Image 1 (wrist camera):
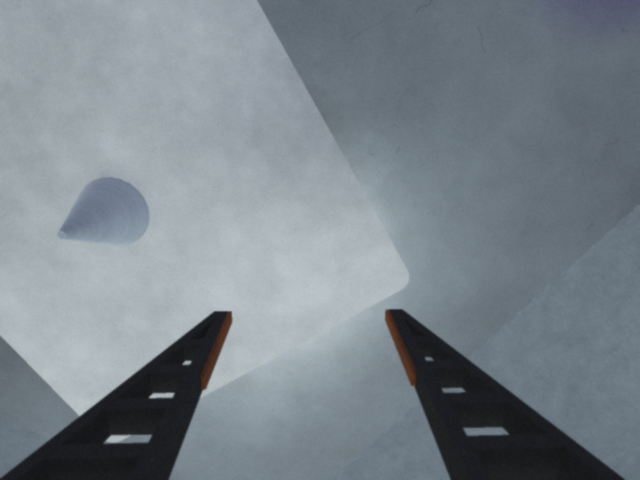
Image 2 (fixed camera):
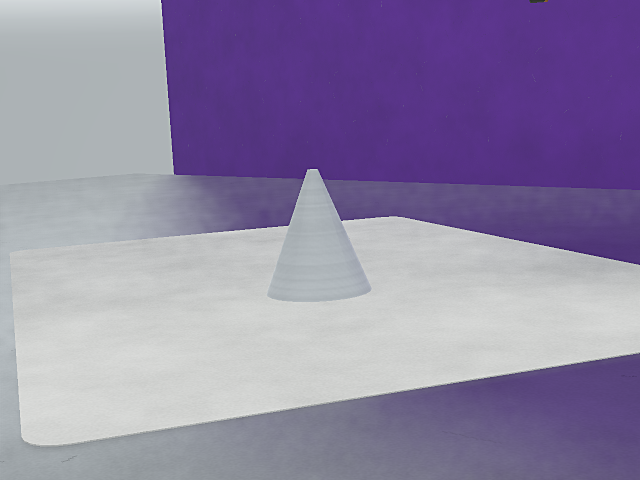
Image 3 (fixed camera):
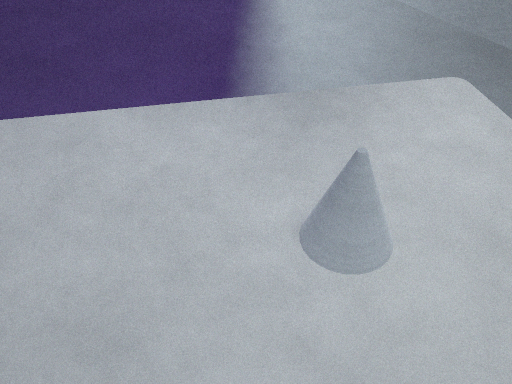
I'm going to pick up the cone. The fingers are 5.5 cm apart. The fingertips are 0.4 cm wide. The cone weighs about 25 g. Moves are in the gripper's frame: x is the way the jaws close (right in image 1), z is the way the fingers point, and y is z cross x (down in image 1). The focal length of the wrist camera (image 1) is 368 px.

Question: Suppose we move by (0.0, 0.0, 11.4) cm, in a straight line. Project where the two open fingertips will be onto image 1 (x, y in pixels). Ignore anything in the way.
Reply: (266, 231) and (350, 231)

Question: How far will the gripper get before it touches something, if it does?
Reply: About 11.0 cm
